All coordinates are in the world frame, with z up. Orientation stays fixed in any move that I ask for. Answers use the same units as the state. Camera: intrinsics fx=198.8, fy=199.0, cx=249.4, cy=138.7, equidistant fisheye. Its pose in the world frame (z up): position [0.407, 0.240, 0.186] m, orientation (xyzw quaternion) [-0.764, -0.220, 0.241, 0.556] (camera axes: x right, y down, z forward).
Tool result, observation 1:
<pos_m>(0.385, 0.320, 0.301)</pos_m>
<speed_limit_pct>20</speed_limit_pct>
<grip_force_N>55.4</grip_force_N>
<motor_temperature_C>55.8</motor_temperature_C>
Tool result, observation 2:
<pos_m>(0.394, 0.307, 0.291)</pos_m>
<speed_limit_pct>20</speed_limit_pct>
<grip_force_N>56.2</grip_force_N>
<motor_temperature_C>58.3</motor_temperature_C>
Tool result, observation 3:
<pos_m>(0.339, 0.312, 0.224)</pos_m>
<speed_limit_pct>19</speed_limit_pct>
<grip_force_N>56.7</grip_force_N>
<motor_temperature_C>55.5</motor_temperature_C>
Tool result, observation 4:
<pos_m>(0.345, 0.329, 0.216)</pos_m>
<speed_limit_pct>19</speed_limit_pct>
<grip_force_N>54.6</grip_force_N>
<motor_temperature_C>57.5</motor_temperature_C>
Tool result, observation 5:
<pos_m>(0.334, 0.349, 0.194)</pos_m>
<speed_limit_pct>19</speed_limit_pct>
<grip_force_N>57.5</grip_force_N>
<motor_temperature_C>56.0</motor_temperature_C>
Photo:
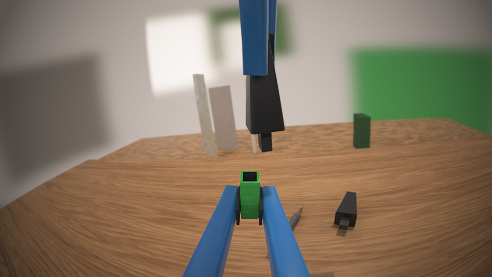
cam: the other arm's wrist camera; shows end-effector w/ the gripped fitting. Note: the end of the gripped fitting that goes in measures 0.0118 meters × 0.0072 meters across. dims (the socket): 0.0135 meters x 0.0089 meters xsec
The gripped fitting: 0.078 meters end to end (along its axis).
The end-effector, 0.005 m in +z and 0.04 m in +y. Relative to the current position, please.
(0.000, 0.040, 0.005)
